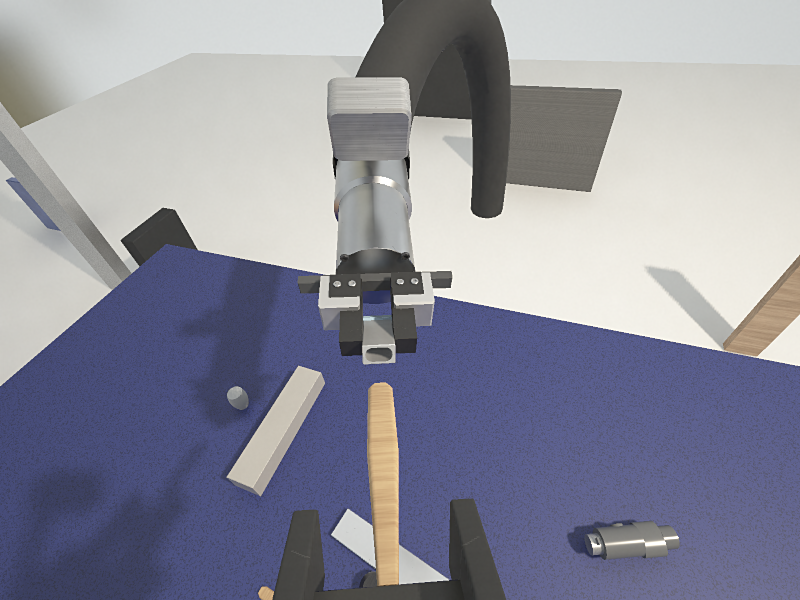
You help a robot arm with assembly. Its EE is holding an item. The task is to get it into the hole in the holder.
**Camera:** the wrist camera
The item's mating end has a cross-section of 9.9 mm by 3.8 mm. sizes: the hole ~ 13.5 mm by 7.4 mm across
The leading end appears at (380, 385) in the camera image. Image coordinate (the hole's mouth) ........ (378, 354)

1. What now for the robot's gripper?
It's lined up and straight, so push it straight in.

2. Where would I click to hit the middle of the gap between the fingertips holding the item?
(386, 538)

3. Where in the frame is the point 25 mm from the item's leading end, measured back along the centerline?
(381, 420)

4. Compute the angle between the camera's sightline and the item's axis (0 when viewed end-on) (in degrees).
29

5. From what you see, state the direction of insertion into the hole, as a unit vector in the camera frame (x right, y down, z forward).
[-0.07, -0.29, 0.95]

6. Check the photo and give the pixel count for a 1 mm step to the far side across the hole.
1.9

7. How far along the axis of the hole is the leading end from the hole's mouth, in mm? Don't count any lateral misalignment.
30.0 mm

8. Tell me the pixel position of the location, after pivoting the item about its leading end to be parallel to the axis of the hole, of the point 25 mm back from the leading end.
(381, 420)

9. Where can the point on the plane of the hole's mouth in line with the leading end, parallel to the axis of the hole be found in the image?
(378, 354)

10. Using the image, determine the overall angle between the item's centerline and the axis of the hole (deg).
0
